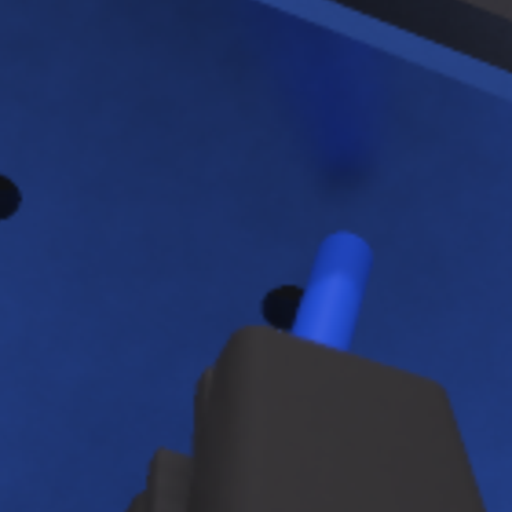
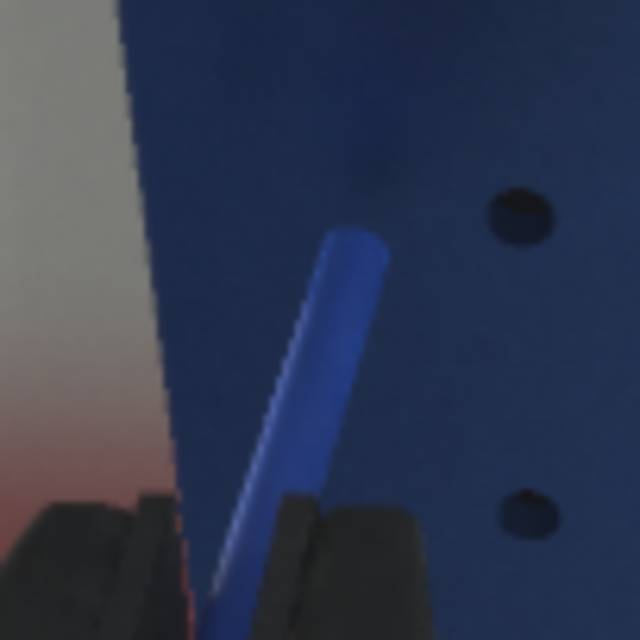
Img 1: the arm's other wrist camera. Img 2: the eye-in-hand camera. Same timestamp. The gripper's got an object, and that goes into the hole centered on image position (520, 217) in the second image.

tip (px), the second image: [357, 249]

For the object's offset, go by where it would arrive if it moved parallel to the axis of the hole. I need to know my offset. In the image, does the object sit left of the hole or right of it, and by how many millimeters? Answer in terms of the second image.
Left of it, 9.7 mm

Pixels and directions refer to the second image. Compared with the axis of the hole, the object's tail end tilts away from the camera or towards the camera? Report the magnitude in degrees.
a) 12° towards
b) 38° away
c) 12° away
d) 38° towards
c

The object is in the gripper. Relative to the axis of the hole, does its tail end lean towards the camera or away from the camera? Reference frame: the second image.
away
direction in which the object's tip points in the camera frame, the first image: [0.17, -0.33, 0.93]
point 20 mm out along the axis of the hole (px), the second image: [485, 408]
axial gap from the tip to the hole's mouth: 4.6 mm
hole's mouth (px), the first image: [290, 308]
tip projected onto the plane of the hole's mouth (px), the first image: [345, 218]
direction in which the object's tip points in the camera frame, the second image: [0.14, -0.67, 0.73]
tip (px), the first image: [345, 256]
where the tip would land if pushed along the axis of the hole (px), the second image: [368, 209]
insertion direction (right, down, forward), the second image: [0.07, -0.53, 0.85]
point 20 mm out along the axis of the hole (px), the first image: [281, 492]
